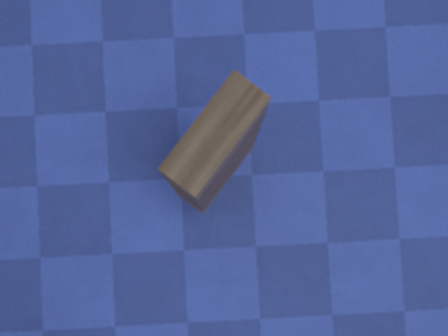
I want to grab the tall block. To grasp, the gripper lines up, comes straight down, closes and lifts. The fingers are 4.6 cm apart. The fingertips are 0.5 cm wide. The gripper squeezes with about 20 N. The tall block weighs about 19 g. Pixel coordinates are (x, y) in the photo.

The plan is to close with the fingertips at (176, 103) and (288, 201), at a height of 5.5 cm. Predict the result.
It's held firmly, and lifts cleanly.
